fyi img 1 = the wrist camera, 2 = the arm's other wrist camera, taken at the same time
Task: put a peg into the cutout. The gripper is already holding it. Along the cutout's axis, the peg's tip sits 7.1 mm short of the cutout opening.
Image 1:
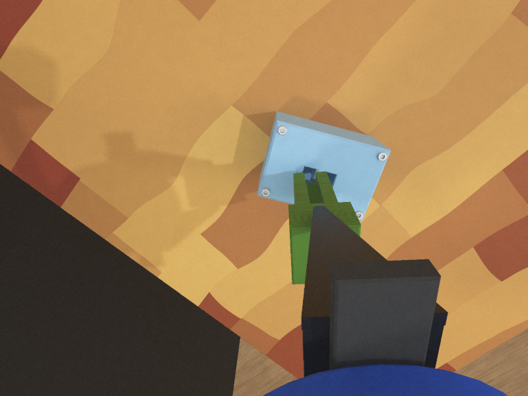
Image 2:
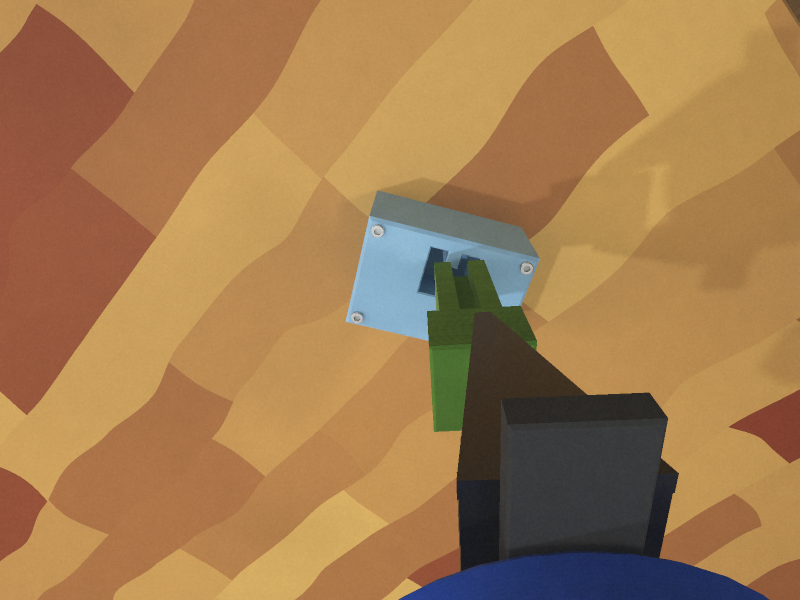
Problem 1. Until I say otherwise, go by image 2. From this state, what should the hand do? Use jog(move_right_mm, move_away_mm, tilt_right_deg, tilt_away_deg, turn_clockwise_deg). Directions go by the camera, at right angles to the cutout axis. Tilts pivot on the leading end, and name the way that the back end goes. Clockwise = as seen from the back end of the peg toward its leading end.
jog(-4.6, -2.1, -1, 2, 18)
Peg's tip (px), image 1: x=310, y=187
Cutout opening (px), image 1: x=315, y=186
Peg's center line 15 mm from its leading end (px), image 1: x=311, y=195
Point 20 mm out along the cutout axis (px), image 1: x=318, y=195
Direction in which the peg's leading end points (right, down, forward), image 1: [0.04, -0.42, 0.91]
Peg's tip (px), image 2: x=459, y=284
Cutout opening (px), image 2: x=448, y=276
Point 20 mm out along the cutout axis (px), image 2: x=450, y=293
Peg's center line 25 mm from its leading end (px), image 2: x=464, y=305
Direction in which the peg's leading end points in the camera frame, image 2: [0.02, -0.42, 0.91]
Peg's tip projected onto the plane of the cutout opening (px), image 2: x=458, y=278
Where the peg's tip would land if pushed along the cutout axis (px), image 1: x=309, y=184
